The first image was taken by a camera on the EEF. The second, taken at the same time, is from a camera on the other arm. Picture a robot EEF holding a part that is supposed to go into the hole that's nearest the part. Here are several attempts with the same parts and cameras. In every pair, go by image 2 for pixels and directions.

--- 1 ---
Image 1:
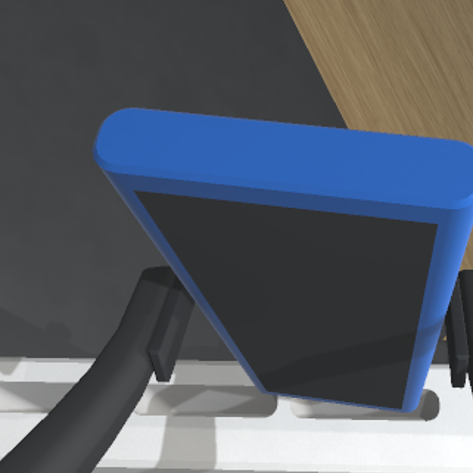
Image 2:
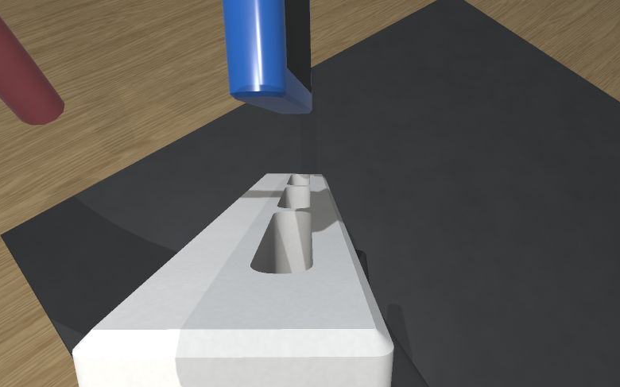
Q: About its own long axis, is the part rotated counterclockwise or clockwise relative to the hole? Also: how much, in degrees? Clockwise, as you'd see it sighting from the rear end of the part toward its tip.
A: clockwise, 7 deg
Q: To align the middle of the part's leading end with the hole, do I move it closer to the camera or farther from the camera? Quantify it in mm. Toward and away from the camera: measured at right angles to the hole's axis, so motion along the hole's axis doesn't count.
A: closer, 8.2 mm
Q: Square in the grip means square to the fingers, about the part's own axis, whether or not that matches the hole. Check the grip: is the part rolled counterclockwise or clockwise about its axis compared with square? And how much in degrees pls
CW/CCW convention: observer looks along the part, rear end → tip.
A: clockwise, 7 deg
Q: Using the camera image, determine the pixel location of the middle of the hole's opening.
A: [288, 233]
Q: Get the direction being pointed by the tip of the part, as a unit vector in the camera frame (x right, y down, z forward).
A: [0.02, 0.96, 0.28]

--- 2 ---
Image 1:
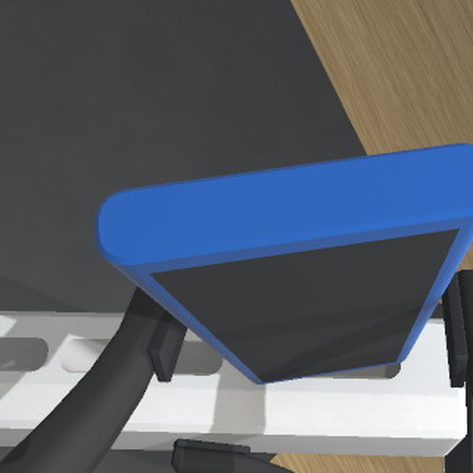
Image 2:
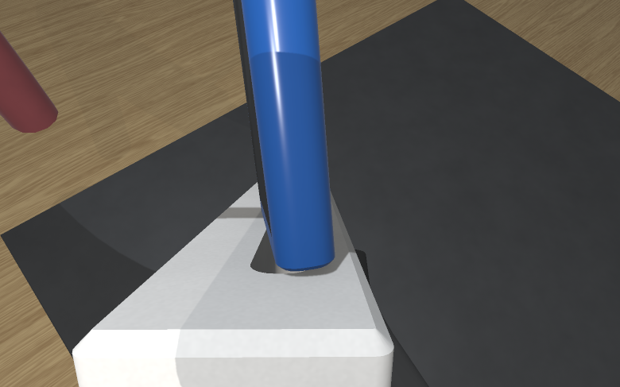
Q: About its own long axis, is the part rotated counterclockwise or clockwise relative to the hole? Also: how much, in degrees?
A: counterclockwise, 10 deg
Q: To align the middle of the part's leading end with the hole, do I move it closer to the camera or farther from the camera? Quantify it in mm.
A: farther, 3.0 mm
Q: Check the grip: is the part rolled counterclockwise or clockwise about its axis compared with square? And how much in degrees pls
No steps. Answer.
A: counterclockwise, 10 deg
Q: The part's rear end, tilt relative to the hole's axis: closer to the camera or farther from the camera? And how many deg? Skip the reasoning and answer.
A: closer, 1 deg
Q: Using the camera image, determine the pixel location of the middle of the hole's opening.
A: [288, 233]
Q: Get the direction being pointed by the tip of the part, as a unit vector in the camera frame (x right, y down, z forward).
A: [0.08, 0.95, 0.30]

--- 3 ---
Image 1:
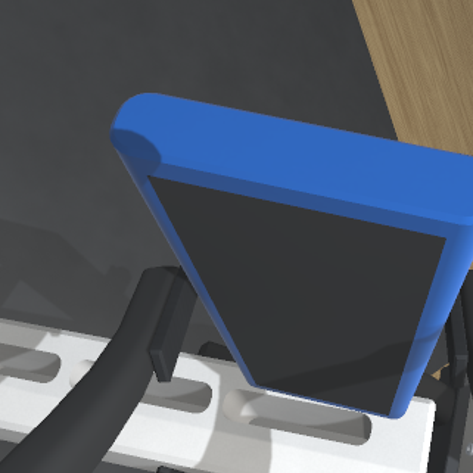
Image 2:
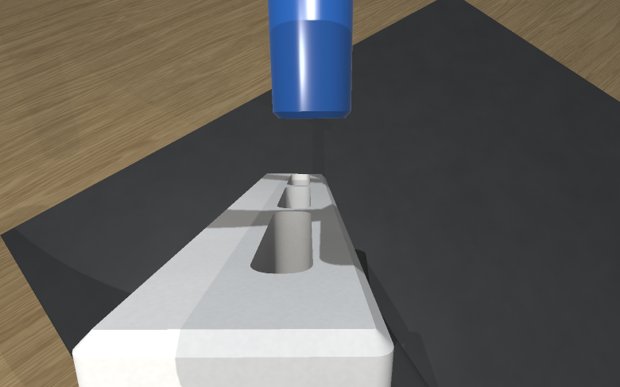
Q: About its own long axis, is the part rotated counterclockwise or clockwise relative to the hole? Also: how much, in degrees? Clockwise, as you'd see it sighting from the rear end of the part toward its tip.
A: clockwise, 2 deg
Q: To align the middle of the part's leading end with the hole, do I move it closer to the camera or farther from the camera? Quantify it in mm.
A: farther, 10.9 mm
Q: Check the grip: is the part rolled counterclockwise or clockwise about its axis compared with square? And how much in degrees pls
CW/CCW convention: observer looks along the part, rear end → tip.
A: clockwise, 11 deg
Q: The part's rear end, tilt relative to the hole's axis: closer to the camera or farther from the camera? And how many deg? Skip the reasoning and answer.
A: closer, 3 deg
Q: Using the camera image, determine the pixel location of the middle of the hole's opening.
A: [288, 233]
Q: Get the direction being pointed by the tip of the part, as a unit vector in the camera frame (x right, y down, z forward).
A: [0.01, 0.95, 0.32]

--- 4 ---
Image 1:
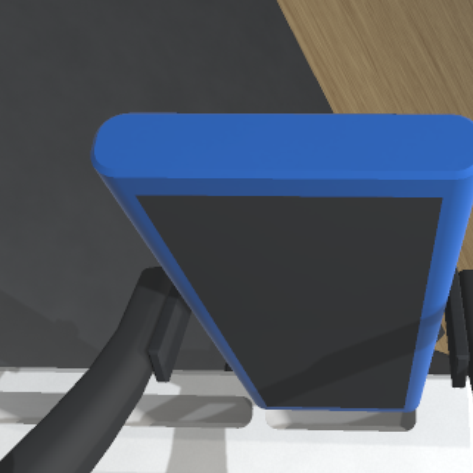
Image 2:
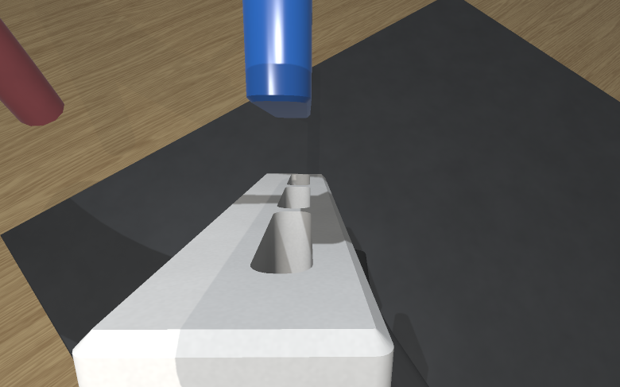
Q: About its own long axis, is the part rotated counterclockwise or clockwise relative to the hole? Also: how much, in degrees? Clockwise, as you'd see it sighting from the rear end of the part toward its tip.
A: 0 deg
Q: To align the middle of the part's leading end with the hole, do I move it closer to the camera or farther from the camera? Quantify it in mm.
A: 0.0 mm
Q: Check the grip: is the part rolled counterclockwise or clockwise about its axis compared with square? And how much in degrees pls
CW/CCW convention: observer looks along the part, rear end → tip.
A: 0 deg
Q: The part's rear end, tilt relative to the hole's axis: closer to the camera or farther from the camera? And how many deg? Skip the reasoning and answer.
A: 0 deg
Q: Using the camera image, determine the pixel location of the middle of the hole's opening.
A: [288, 233]
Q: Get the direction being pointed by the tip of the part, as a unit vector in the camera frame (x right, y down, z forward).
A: [-0.01, 0.96, 0.28]
